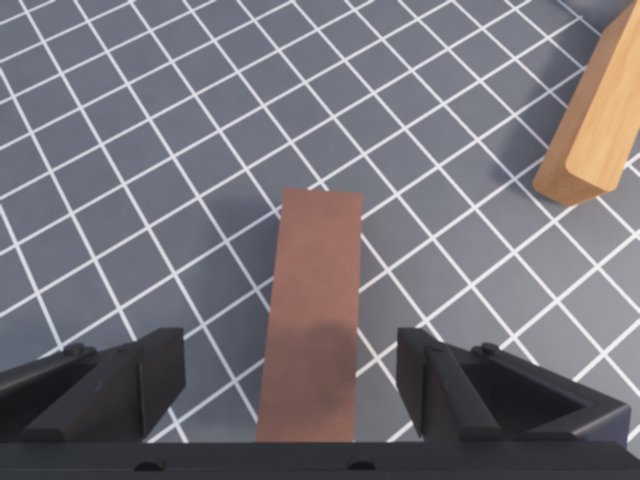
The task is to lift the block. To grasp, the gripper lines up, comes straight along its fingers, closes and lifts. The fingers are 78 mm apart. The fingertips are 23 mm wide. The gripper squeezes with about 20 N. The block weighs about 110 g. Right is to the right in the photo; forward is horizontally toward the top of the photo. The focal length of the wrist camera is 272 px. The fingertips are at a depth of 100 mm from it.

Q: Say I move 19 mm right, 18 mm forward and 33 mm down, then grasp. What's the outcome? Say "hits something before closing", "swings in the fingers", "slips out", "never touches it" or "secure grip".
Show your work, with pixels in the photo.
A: Open fingertips: (258, 306) and (412, 306)
Their height above the table: 9 mm
Way in: clear.
The fingers overlap it by 26 mm from their tips.
Width at the pads: 38 mm
Once gripped, the pads press on it head-on.
Weight: about 110 g
Center of mass: (314, 306)
The pads can hold that.
Answer: secure grip

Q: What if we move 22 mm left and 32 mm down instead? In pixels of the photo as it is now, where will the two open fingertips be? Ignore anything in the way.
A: (170, 345) and (332, 345)

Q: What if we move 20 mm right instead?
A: (238, 356) and (449, 356)

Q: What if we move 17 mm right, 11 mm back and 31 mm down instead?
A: (250, 371) and (415, 370)

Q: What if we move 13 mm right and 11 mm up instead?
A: (208, 362) and (444, 362)
